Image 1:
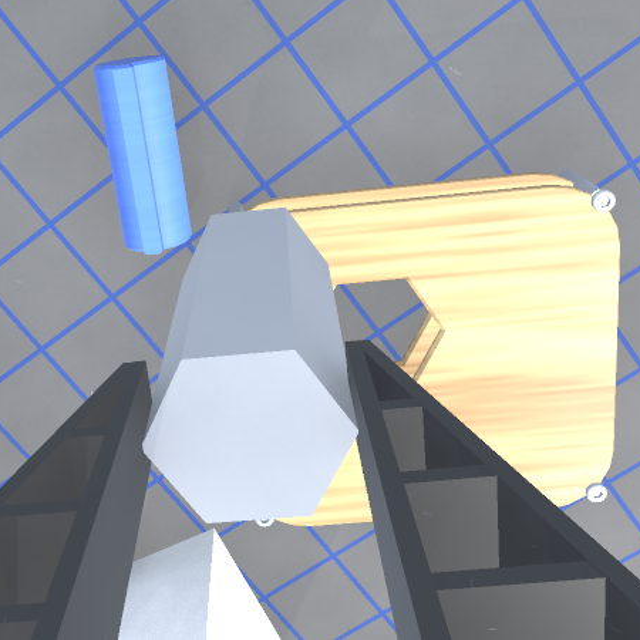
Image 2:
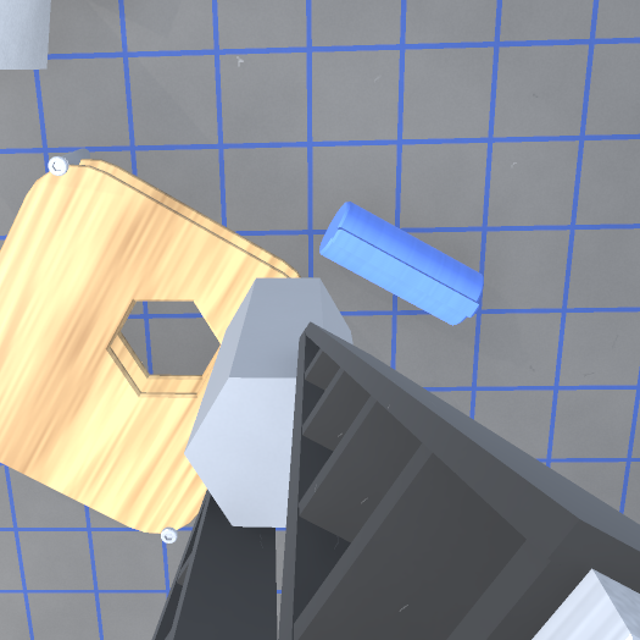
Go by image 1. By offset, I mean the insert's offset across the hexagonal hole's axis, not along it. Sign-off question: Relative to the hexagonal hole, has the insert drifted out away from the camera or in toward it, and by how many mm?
In toward the camera, 33 mm
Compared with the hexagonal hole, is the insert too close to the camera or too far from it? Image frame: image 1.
Too close
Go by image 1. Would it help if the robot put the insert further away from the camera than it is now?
Yes
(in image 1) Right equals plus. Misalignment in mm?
-30 mm
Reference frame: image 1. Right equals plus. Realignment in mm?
30 mm
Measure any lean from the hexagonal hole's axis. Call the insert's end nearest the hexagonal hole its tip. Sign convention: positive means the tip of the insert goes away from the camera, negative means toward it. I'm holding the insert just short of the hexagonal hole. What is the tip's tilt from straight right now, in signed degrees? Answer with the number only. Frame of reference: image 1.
-2
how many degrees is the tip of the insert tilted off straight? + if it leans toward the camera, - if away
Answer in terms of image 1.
+2°
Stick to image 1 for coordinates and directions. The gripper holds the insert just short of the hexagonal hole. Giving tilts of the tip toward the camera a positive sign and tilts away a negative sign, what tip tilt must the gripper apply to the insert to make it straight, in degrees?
-2°
